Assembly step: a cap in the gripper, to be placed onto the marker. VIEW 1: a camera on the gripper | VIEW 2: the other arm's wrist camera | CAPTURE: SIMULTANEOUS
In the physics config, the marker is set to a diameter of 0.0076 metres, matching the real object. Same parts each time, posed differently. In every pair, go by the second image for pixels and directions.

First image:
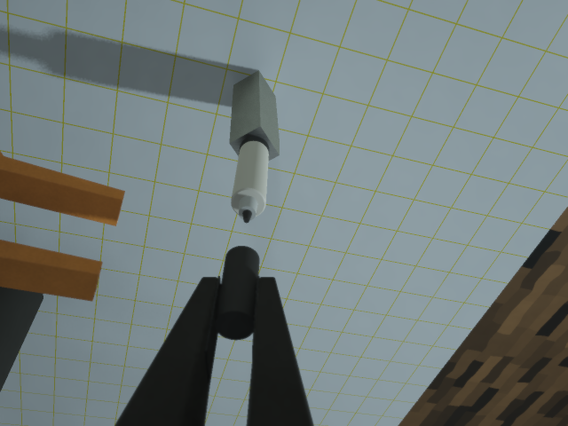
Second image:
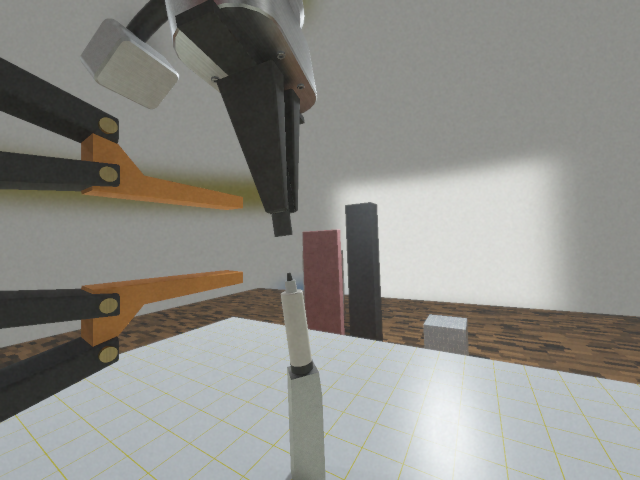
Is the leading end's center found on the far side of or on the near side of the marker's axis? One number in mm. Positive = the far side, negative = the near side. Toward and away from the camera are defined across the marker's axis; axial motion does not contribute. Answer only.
0.2

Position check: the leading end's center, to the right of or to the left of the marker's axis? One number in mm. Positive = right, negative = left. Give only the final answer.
0.0

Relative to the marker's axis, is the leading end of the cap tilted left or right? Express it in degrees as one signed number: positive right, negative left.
0

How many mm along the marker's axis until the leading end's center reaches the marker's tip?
24.4 mm

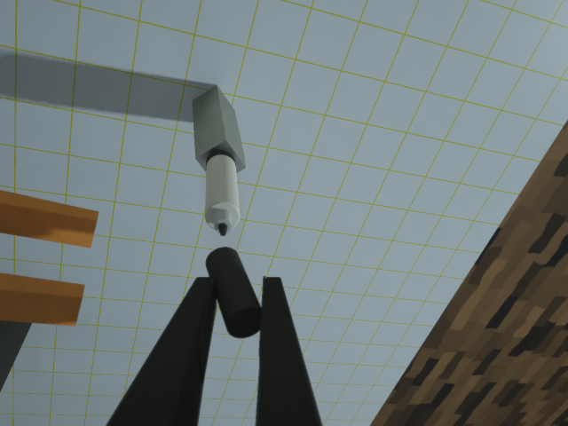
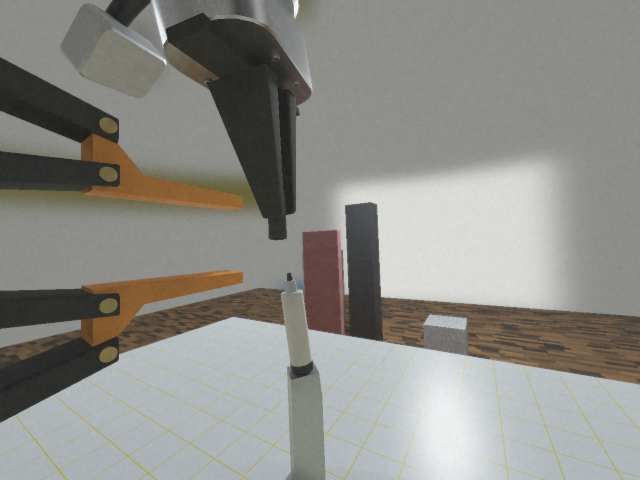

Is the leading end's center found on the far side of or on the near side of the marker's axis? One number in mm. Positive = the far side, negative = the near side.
1.3

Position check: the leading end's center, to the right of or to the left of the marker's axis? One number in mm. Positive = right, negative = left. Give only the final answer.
-3.9

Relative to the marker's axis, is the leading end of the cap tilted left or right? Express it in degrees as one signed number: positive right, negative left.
-5

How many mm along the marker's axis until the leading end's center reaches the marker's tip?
23.2 mm

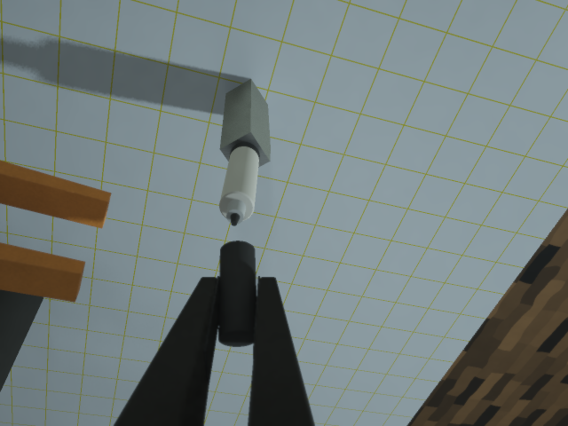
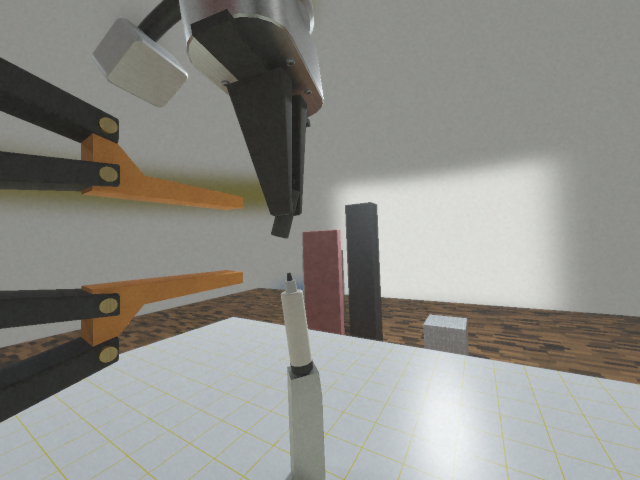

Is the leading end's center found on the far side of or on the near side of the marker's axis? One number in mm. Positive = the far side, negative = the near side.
5.0

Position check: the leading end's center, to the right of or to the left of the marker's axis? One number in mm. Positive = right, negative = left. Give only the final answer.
-2.8

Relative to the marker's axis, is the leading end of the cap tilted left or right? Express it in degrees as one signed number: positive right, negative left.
-21

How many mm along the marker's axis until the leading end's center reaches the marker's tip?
24.4 mm

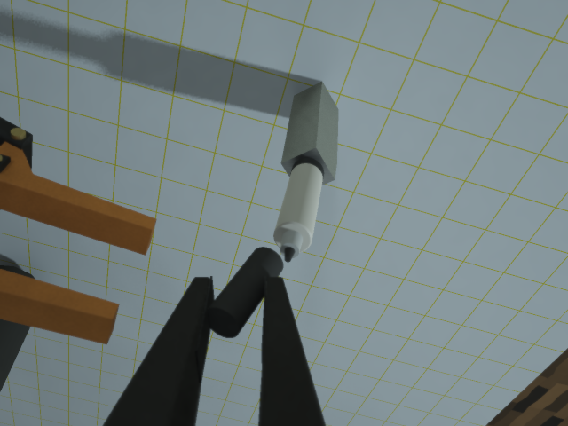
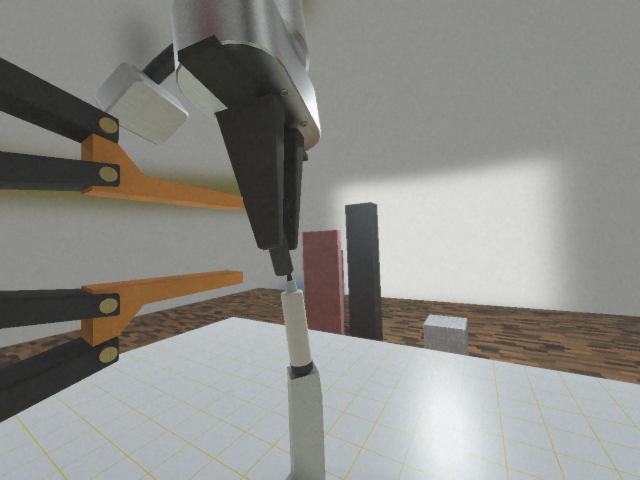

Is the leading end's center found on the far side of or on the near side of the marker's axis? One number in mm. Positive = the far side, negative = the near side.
-6.0

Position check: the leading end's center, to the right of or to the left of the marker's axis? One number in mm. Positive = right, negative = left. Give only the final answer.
-2.7

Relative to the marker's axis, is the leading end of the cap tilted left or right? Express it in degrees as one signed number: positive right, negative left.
6

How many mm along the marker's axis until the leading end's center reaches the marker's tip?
1.7 mm

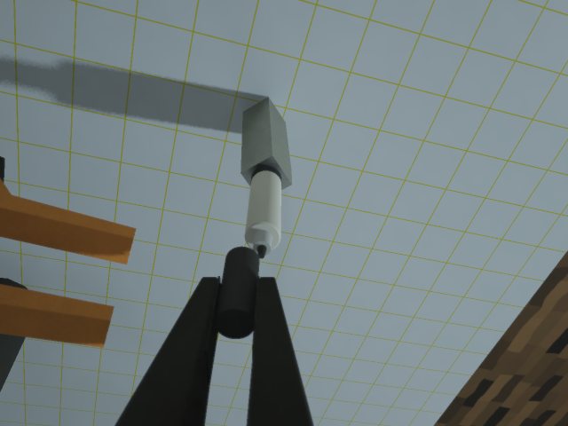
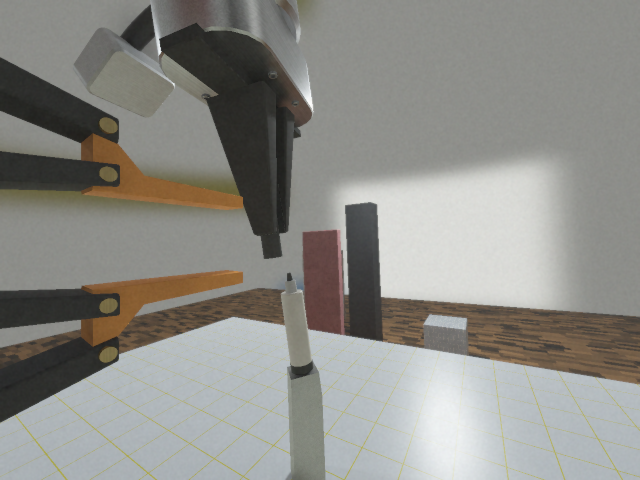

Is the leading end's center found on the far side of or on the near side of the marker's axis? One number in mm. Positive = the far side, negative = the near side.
-2.6

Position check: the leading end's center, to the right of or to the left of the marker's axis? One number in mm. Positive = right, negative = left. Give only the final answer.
-8.5

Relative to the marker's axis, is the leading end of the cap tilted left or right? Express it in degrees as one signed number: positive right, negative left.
0

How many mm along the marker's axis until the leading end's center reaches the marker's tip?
11.5 mm
